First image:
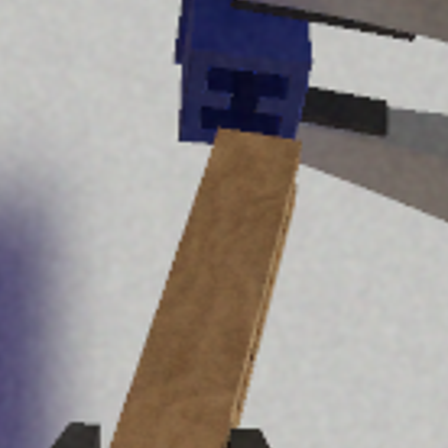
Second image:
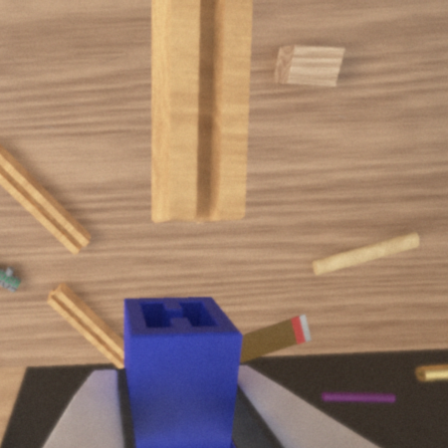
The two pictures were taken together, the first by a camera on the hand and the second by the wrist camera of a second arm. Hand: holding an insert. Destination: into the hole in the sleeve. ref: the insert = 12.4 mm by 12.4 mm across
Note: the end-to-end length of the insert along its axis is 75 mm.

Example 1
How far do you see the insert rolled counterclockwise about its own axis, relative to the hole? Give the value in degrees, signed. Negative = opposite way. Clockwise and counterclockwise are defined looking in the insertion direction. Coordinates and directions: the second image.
6

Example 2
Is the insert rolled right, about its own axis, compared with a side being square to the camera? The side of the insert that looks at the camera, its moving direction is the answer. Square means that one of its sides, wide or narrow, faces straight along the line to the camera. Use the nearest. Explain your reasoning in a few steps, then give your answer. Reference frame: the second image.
Across its leading end, its midline runs from (163, 221) to (225, 221)
Square to the camera, that would run from (162, 221) to (228, 221)
So it's rolled about 19° right
Final answer: Yes

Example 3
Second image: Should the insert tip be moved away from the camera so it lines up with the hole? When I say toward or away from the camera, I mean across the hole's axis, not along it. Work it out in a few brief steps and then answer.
The second image: leading end at (194, 221), hole at (176, 313)
The first image: leading end at (258, 164), hole at (243, 103)
Let g be the gap along the axis, d the offset away from the second image's camera, and s the offset to the right in the second image
s ≈ 2.4 mm
In the second image it looks 16.0 mm out along the axis: 0.93 g + 0.37 d - 0.01 s = 16.0
In the first image it looks 2.2 mm across the axis (right is positive): -0.93 d + 0.37 s = 2.2
Solving: g = 17.8 mm, d = -1.4 mm
Final answer: Yes

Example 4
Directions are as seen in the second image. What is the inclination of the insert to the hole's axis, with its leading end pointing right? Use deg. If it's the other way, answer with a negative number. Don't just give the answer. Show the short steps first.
Leading end at (194, 221)
30 mm back along its center line: (197, 32)
If it were straight, that would be at (206, 15)
The difference has a component of 7.4 px left
At about 6.58 px/mm, that's 7.4 / 6.58 = 1.1 mm
Its rear end leans asin(1.1 / 30) = 2° that way, so its leading end points right
Final answer: 2

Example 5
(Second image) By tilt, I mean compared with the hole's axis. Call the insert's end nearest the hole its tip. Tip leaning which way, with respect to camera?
Toward the camera.

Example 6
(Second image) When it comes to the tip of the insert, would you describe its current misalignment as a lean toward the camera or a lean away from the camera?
Toward
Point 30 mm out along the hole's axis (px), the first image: (244, 227)
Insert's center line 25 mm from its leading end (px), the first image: (226, 274)
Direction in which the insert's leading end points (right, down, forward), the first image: [0.23, -0.74, 0.63]
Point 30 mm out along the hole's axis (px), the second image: (184, 145)
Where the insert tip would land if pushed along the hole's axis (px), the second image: (189, 316)
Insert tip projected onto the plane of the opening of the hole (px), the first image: (256, 95)
